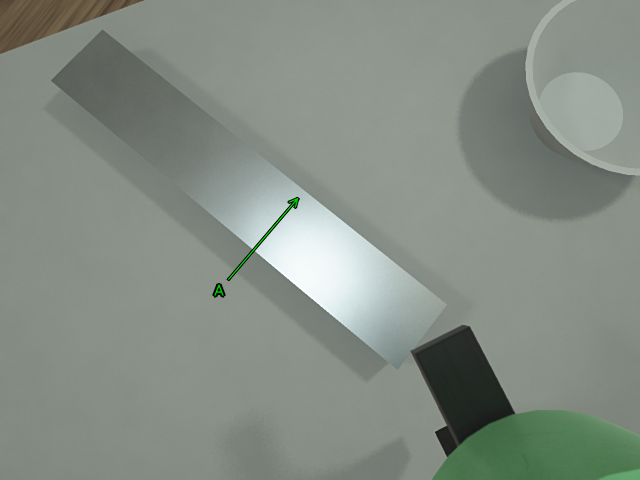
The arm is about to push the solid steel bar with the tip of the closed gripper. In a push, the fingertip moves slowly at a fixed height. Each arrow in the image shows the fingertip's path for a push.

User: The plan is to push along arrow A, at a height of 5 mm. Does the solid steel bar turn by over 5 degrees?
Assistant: Yes

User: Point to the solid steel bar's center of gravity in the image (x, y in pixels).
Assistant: [243, 192]
